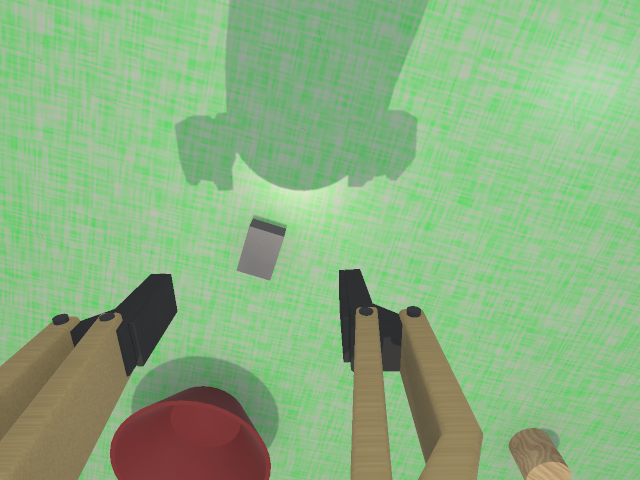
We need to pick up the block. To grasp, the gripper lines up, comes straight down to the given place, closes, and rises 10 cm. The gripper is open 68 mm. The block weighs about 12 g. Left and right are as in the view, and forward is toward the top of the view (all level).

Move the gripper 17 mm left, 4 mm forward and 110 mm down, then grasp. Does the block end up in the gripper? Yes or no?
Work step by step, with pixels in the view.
Open fingertips: [203, 207] and [306, 204]
Their height above the table: 8 mm
Way in: clear.
Between the pads: nothing. They close 3 mm to the side of it.
Answer: No
